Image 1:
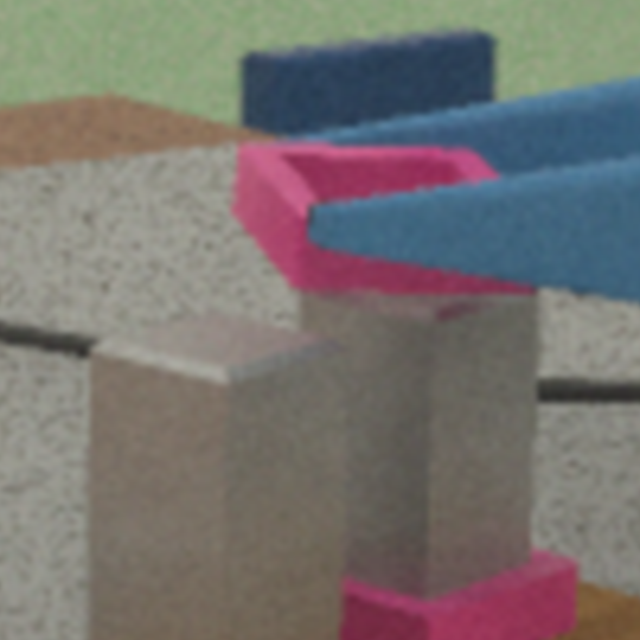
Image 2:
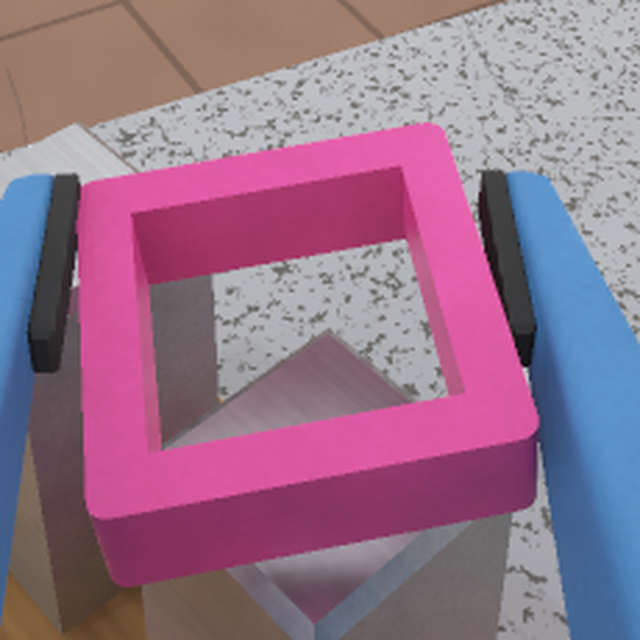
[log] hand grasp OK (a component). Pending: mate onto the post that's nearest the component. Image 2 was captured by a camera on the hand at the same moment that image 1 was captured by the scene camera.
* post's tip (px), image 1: x=420, y=283
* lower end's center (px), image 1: x=380, y=252
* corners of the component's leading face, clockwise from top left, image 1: x=228, y=211, x=459, y=216, x=540, y=296, x=293, y=291
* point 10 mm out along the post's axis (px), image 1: x=422, y=204
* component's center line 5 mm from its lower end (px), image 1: x=385, y=213
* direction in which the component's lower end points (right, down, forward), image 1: [-0.08, 0.93, 0.35]
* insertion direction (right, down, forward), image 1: [0.01, 0.96, 0.27]
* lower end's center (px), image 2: x=297, y=369
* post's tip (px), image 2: x=322, y=464
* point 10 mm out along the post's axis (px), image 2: x=323, y=376
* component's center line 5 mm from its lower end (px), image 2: x=290, y=329
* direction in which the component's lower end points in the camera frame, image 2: [0.09, 0.78, 0.62]
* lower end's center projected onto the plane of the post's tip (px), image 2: x=297, y=407
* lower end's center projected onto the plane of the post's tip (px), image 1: x=379, y=288

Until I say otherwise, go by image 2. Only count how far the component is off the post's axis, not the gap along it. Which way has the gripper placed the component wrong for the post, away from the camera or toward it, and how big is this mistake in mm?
Away from the camera, 5 mm.

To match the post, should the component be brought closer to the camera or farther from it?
Closer

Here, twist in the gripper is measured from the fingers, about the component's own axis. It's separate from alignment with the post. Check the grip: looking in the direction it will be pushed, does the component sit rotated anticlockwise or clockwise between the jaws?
It sits rotated anticlockwise between the jaws.

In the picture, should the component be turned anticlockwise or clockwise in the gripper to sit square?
clockwise

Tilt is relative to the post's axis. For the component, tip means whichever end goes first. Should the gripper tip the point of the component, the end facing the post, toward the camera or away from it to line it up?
Toward the camera

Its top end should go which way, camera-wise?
Away from the camera.

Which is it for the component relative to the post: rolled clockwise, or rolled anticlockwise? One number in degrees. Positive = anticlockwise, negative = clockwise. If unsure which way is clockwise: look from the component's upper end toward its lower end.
-34

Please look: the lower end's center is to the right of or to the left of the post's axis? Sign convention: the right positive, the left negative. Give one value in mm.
-2

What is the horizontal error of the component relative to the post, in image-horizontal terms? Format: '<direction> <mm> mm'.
left 2 mm

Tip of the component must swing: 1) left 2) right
1

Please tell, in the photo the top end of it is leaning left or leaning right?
left
